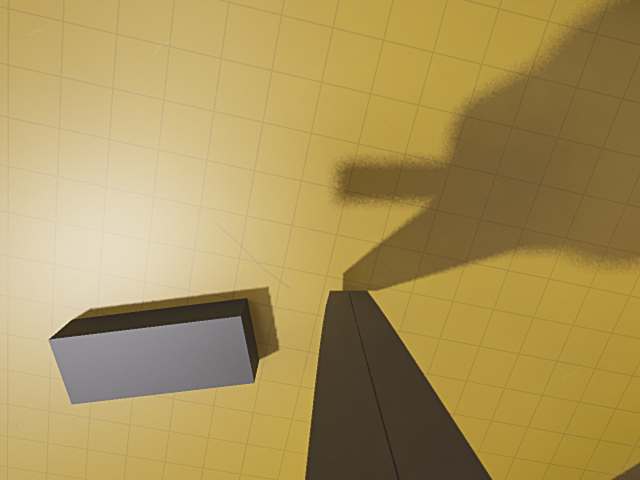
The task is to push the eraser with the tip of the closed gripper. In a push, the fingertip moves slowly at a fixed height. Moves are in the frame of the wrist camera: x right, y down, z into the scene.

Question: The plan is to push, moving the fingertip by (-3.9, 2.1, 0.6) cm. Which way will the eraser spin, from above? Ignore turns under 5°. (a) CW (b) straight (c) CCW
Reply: a

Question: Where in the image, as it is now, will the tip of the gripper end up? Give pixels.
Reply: (223, 363)

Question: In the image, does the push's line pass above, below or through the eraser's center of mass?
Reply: Below it
